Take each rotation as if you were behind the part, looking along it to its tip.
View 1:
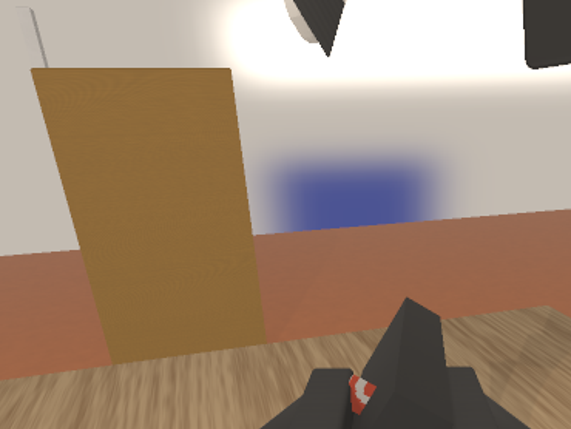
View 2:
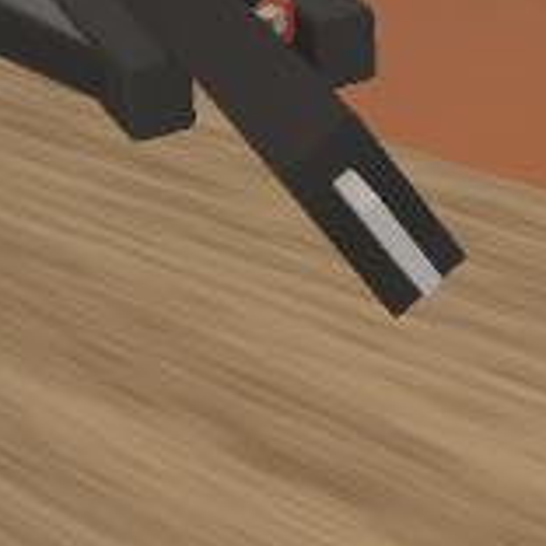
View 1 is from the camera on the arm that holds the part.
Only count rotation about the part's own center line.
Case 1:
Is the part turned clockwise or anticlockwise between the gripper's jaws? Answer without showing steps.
clockwise
